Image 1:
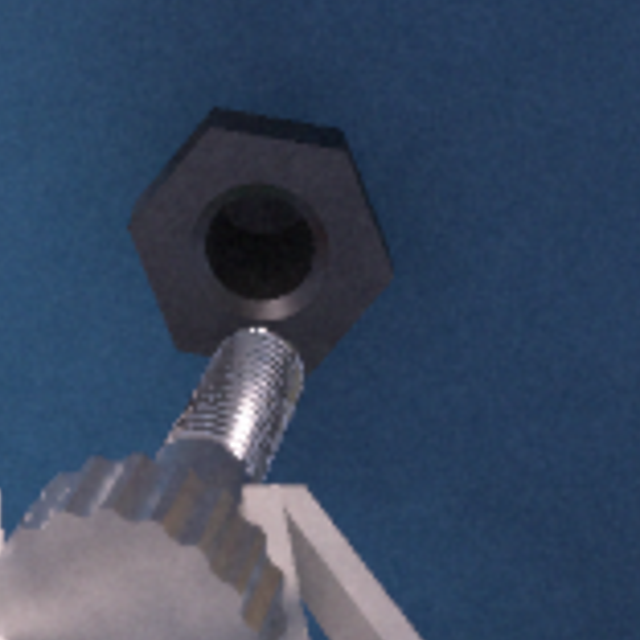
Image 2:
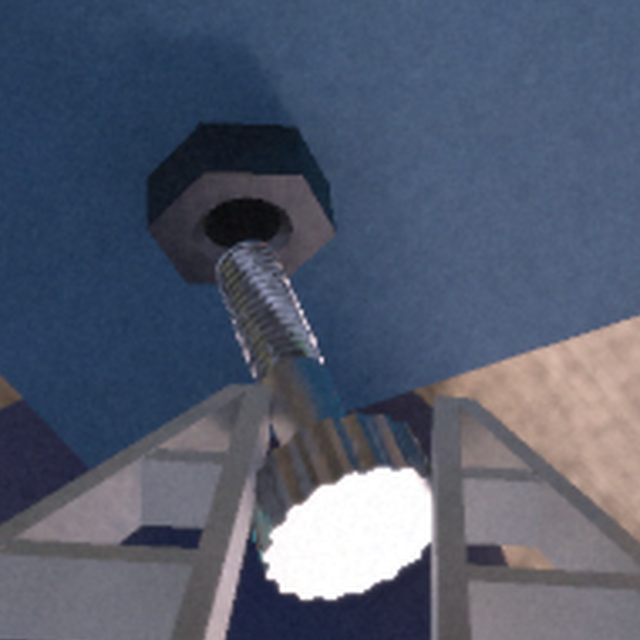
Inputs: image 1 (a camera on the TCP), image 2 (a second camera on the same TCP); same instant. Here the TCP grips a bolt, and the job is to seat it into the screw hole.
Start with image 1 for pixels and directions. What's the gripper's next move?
Swing the bolt's back end 11.7° to the right and 6.7° toward the viewer, pivoting on its tip. Move the bolt 5 mm toward the viewer. Then slide it straight in.
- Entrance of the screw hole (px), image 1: (259, 251)
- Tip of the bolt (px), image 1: (261, 369)
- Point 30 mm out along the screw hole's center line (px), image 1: (251, 414)
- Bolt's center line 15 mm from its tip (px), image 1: (202, 483)
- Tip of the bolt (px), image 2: (245, 264)
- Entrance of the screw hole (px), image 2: (243, 231)
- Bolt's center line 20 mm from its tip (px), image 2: (311, 425)
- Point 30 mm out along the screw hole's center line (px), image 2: (266, 502)
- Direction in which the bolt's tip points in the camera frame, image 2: [-0.37, -0.55, 0.75]
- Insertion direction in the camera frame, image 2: [-0.16, -0.66, 0.73]
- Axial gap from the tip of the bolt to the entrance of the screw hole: 9 mm
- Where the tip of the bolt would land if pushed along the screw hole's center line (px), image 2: (239, 195)
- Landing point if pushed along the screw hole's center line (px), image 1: (262, 326)
